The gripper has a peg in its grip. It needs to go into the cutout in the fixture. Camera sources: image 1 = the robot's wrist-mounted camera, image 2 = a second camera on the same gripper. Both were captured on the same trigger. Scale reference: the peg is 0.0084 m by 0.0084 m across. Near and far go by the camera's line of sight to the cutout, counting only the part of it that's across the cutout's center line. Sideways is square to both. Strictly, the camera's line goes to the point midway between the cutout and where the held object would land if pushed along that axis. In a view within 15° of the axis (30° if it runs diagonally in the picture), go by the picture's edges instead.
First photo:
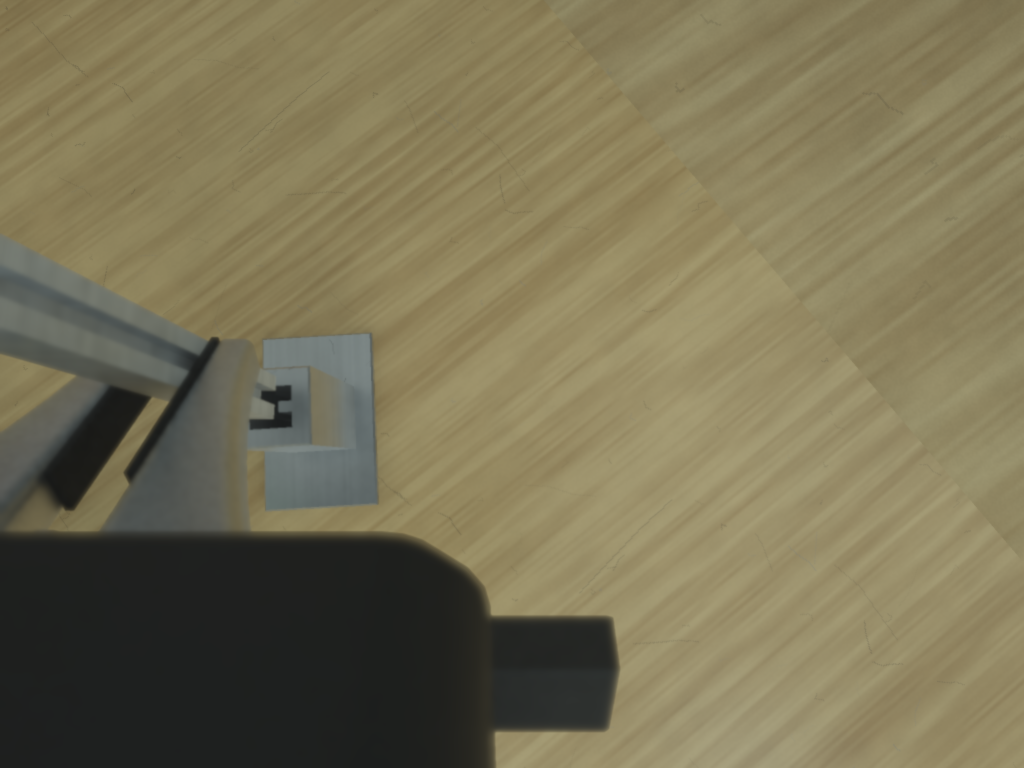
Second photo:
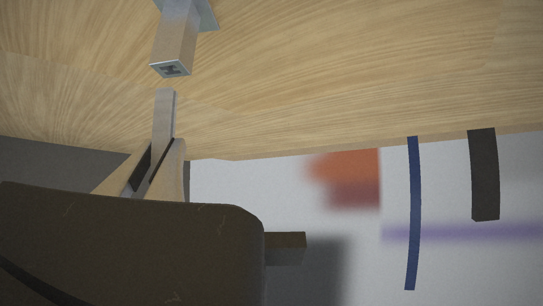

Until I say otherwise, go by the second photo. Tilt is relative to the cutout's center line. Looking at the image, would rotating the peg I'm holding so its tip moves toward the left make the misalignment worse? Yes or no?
Yes
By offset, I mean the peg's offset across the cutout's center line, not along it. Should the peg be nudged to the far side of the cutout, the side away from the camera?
No
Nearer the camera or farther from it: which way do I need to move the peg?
Nearer the camera.
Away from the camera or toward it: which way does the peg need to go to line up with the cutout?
toward
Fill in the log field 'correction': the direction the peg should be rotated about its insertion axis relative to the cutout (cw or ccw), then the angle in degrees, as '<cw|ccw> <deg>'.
ccw 3
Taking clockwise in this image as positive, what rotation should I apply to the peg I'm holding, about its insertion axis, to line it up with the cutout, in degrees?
-3°
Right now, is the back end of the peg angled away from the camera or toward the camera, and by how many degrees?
Away from the camera, 3 degrees
